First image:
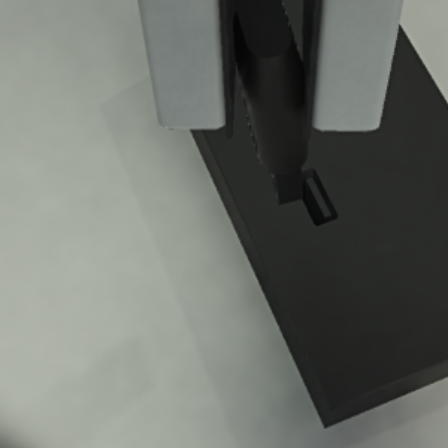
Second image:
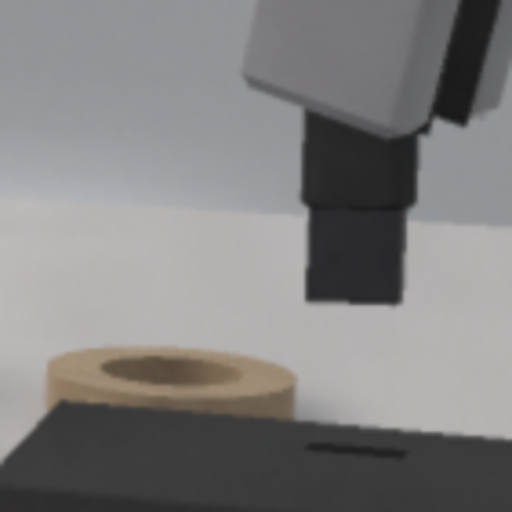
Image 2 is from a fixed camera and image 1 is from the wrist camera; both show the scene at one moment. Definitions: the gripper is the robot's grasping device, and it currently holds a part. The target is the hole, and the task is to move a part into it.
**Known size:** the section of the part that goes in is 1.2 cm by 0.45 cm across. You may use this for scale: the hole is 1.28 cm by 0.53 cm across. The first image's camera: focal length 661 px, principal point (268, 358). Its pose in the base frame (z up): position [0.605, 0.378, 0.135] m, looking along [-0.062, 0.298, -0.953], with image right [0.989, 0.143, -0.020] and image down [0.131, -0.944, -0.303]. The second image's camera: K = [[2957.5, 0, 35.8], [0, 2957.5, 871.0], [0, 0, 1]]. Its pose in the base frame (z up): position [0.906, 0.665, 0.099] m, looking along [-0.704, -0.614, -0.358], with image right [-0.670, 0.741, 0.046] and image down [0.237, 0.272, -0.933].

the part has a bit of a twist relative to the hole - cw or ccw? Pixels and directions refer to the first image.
cw
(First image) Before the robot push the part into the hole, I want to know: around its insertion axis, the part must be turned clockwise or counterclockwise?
Counterclockwise
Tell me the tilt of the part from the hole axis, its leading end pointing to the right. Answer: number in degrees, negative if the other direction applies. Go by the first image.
3
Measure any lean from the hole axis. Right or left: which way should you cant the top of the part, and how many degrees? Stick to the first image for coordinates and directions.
Right, 3 degrees
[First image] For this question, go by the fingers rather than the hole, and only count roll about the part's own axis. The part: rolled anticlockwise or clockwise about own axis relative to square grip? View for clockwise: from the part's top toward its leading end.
anticlockwise
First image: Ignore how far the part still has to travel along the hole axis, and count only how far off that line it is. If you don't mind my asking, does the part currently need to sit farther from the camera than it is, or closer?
farther
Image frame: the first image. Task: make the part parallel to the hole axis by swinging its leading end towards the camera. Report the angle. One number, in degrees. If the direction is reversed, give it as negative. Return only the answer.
5
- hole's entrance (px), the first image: (314, 196)
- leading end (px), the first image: (282, 172)
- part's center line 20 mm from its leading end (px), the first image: (273, 104)
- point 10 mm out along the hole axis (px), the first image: (317, 168)
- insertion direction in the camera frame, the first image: [0.02, 0.30, 0.95]
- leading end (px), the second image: (353, 303)
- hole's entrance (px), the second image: (356, 450)
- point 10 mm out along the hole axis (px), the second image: (363, 372)
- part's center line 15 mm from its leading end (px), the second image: (359, 182)
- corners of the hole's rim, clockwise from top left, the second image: (309, 441), (408, 450), (405, 459), (304, 450)
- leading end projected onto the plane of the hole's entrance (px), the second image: (342, 435)
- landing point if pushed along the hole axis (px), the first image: (282, 221)
